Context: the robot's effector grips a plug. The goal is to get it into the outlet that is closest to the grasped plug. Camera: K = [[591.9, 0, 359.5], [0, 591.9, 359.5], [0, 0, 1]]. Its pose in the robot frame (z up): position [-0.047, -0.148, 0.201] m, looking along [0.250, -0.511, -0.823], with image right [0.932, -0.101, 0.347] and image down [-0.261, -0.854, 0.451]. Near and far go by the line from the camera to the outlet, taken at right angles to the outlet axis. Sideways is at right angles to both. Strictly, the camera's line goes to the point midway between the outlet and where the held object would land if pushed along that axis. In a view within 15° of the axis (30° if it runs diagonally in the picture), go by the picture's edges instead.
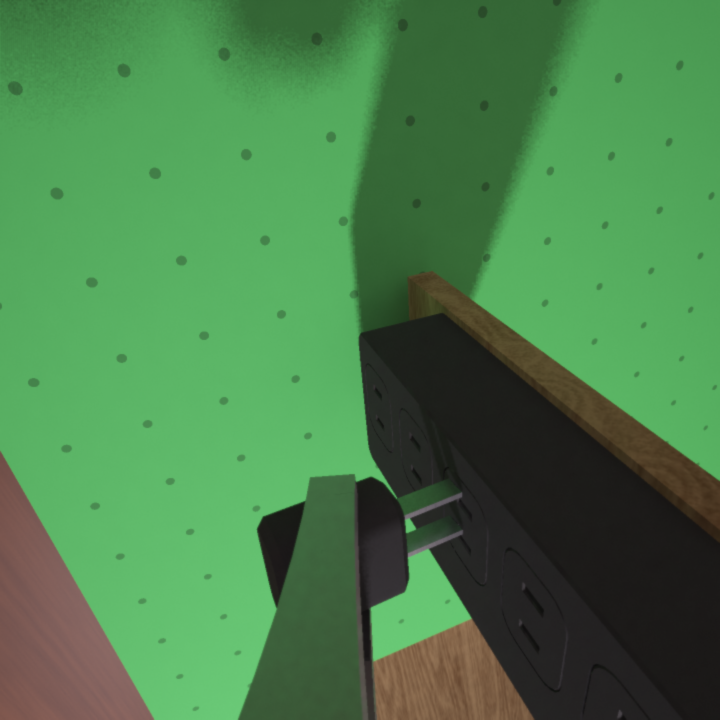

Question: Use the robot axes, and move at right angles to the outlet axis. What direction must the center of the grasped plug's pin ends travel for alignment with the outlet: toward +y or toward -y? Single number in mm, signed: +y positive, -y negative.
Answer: -5

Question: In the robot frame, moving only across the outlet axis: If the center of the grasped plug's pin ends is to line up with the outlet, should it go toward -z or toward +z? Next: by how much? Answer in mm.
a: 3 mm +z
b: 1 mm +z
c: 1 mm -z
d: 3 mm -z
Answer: a

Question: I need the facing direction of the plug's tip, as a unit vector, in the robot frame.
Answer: [1.00, -0.03, -0.08]

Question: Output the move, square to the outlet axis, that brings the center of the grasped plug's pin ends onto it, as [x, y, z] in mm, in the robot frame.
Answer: [-0.1, -4.5, 3.2]

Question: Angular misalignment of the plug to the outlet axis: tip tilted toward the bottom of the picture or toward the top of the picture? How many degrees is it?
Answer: 3 deg up

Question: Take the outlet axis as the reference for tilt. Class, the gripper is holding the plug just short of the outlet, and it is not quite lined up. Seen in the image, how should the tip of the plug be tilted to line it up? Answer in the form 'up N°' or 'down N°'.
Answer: down 3°

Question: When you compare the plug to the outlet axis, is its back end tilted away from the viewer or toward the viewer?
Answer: Toward

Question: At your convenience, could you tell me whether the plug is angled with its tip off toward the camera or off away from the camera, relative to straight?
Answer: Away

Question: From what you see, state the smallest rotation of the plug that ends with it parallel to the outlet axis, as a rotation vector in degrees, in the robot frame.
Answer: [0, -4, 1]
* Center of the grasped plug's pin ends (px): [456, 505]
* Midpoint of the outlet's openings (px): [464, 526]
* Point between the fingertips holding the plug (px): [342, 542]
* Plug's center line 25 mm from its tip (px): [371, 541]
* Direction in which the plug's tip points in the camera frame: [0.90, -0.27, 0.33]
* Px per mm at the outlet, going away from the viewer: 1.3
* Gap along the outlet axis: 0 mm
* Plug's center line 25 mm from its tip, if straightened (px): [368, 536]
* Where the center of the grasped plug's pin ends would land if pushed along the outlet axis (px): [458, 505]
